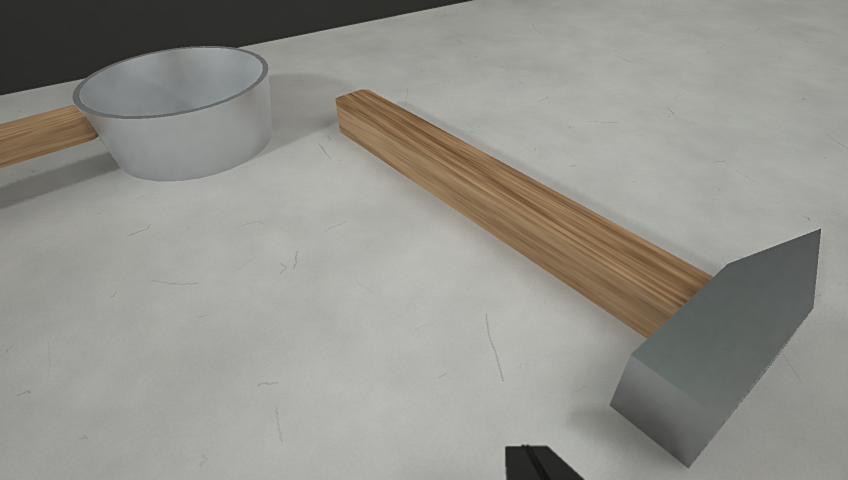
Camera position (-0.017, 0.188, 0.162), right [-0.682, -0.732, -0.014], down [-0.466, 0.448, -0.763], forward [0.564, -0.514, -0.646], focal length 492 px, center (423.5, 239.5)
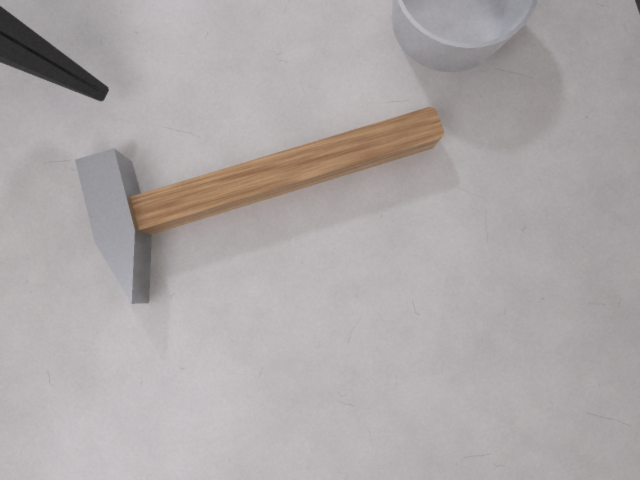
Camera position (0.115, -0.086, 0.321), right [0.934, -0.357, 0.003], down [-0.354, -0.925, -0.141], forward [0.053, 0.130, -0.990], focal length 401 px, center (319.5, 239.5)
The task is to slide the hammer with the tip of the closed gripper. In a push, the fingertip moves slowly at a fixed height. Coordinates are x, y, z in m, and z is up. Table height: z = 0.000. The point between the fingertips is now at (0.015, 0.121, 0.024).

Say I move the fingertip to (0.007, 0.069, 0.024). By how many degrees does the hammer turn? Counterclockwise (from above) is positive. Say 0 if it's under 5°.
0
